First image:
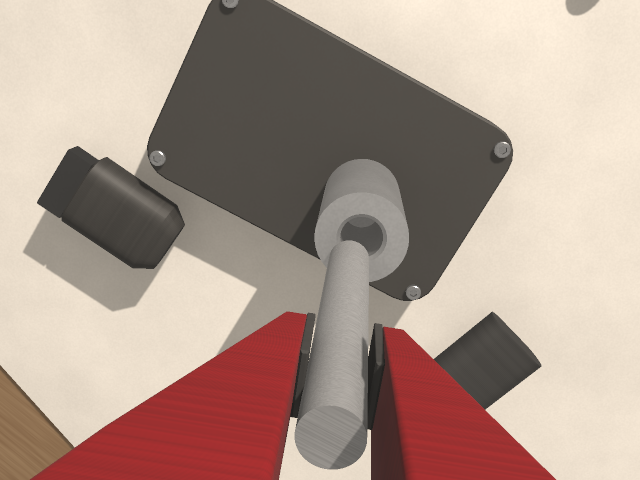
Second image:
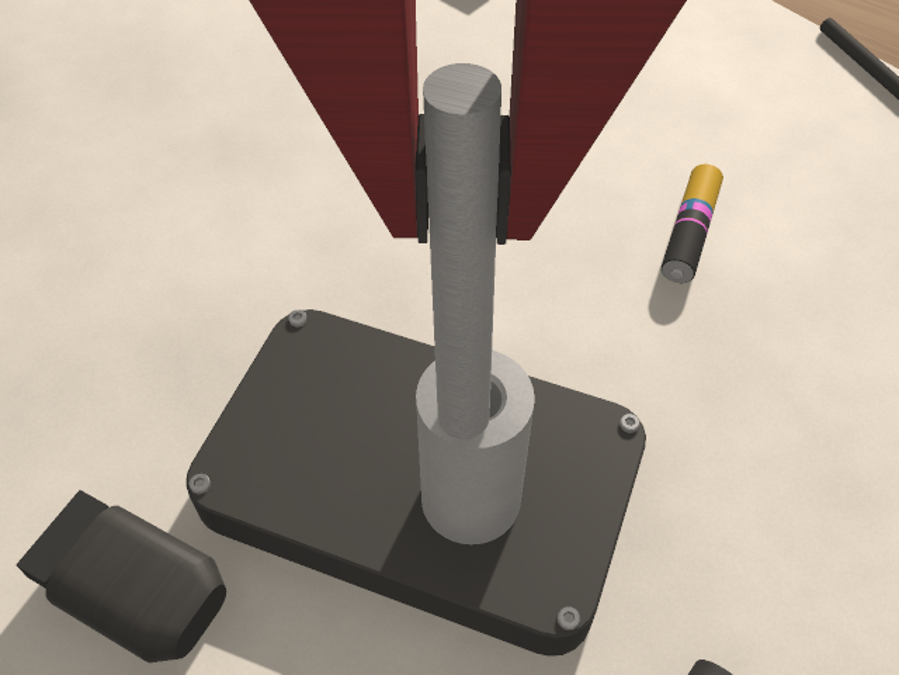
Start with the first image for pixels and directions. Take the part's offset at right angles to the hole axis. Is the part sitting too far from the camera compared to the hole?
Yes
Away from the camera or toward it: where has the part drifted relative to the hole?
Away from it
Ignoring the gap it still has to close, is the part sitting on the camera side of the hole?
No
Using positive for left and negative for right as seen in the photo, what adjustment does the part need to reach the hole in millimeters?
-3.0 mm
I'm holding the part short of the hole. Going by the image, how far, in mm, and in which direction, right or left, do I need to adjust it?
3.0 mm, right
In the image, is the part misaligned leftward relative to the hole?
Yes
